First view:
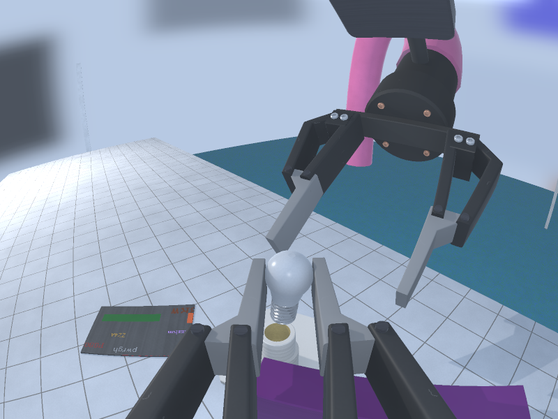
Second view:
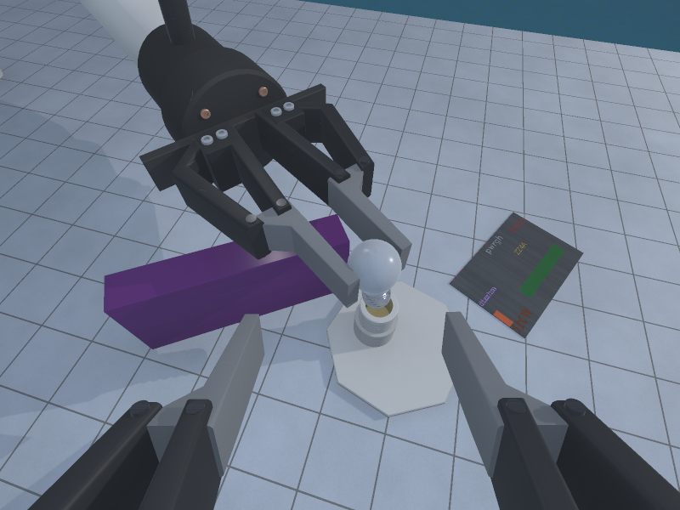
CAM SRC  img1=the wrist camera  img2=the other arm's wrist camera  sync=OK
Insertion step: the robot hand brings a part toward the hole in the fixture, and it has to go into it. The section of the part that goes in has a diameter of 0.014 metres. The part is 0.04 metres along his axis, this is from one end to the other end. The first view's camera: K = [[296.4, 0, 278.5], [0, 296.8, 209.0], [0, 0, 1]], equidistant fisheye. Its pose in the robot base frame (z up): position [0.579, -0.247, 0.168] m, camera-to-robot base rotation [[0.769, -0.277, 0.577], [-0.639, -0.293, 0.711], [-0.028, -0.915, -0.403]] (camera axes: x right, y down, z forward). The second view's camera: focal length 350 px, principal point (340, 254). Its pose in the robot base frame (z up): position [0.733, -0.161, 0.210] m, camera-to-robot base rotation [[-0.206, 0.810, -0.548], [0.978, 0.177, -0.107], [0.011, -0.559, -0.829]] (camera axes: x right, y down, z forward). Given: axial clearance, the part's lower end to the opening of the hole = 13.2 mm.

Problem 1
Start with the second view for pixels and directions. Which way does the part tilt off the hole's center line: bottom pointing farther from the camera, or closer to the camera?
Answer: Farther
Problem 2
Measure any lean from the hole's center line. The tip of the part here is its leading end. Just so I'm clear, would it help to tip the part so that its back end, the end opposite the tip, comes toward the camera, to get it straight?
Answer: No
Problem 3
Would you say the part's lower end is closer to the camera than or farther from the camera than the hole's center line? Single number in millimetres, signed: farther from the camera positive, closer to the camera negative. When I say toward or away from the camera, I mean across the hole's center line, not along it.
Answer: -2.5
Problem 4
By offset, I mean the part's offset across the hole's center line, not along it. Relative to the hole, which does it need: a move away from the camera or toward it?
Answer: away
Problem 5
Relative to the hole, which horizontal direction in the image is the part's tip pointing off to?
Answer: Right
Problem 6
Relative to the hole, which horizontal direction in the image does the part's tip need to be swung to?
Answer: Left
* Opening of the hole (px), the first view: (277, 332)
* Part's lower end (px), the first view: (283, 315)
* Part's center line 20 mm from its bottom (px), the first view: (287, 288)
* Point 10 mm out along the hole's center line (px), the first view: (276, 319)
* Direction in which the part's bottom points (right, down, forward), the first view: [-0.09, 0.88, 0.46]
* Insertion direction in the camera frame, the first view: [0.03, 0.91, 0.40]
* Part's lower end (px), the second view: (376, 296)
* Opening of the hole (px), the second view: (379, 304)
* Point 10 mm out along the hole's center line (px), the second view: (381, 295)
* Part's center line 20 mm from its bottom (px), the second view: (374, 276)
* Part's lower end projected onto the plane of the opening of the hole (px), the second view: (373, 307)
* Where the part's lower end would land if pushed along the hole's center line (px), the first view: (283, 332)
